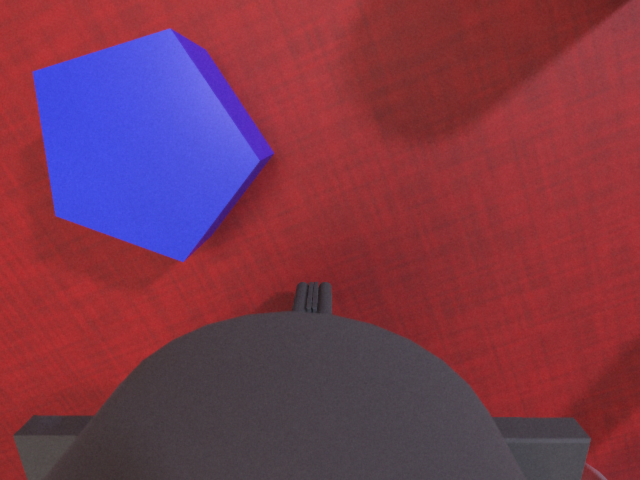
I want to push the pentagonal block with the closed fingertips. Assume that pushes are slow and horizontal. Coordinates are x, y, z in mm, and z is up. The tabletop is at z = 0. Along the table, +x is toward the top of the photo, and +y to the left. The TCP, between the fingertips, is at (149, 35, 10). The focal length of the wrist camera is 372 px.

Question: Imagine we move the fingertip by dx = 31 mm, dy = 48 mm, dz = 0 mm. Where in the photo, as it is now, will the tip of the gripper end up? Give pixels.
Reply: (186, 221)

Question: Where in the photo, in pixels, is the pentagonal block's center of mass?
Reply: (162, 150)

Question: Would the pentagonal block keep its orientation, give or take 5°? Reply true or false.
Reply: false
